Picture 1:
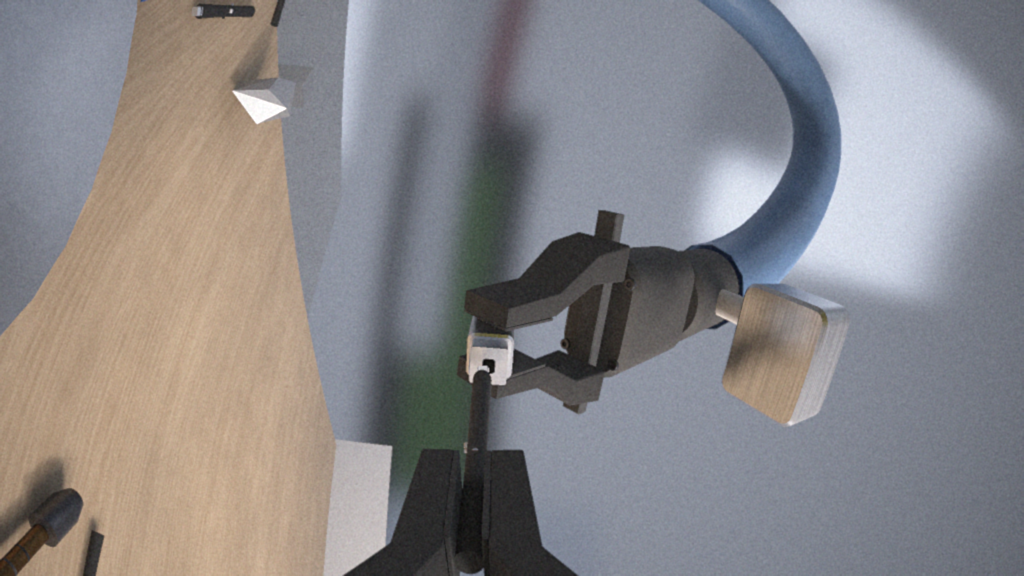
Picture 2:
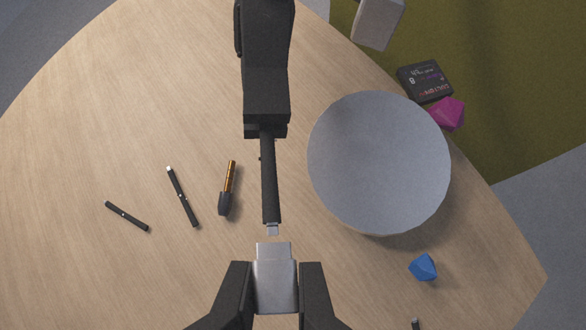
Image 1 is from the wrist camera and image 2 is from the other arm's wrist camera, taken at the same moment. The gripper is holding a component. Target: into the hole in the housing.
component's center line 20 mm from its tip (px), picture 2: (269, 183)
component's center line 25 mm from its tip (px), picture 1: (478, 425)
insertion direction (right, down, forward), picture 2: [0.06, 0.89, -0.44]
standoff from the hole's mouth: 3.7 mm
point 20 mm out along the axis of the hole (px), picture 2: (271, 191)
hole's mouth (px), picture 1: (488, 366)
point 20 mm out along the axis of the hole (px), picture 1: (484, 403)
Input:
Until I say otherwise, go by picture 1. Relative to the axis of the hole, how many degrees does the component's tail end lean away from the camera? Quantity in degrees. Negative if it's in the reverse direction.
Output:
+1.5
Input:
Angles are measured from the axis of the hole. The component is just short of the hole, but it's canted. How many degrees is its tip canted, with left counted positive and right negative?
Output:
+1.6°
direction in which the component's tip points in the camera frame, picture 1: [-0.01, -0.35, 0.94]
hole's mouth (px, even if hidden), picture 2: (273, 245)
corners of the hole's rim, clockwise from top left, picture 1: (482, 358), (495, 359), (494, 374), (481, 373)
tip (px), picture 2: (272, 235)
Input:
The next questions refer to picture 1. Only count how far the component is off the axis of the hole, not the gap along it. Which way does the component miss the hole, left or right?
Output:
left
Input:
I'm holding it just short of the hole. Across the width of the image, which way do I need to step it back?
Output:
To the right.
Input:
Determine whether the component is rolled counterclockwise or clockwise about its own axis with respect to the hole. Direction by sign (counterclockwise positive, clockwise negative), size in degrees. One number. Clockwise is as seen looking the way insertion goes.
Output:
+3.8
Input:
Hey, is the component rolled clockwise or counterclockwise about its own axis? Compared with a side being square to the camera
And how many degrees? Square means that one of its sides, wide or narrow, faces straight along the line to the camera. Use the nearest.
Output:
counterclockwise, 5.0 deg
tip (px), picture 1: (482, 372)
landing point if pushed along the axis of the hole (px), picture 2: (273, 245)
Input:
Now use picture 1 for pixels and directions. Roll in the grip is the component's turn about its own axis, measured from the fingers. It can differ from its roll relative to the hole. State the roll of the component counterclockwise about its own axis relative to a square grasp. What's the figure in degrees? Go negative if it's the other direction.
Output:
0.0
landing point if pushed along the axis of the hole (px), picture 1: (483, 365)
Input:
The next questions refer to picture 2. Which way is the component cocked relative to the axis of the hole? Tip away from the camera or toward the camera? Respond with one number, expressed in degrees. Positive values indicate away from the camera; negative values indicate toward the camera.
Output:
+1.6
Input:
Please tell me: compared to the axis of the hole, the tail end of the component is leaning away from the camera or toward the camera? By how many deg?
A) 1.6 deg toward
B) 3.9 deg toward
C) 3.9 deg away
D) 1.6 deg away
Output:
A
